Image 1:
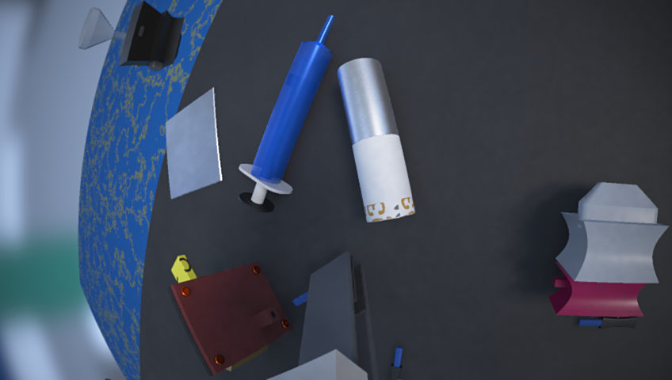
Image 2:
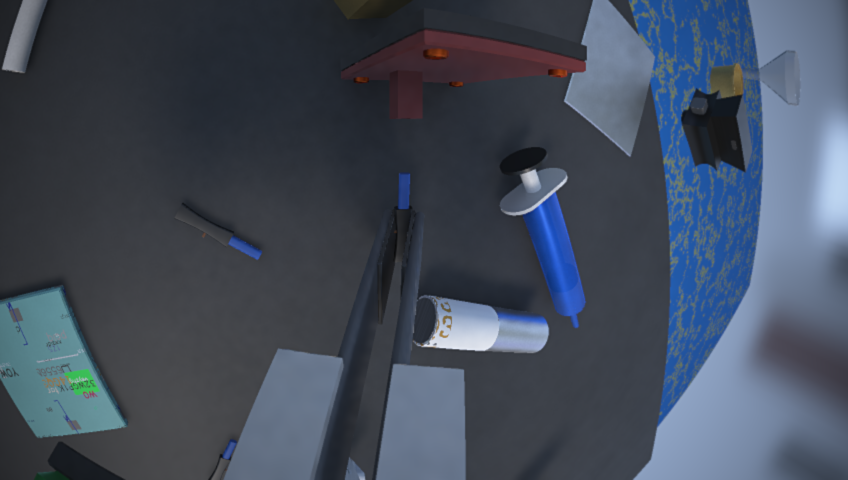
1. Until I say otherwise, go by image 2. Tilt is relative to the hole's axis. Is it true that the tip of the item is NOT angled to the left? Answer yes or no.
yes
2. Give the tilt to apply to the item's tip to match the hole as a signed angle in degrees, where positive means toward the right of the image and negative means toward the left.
-2.8°
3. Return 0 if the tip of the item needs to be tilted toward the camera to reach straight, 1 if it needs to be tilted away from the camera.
1
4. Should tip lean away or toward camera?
away
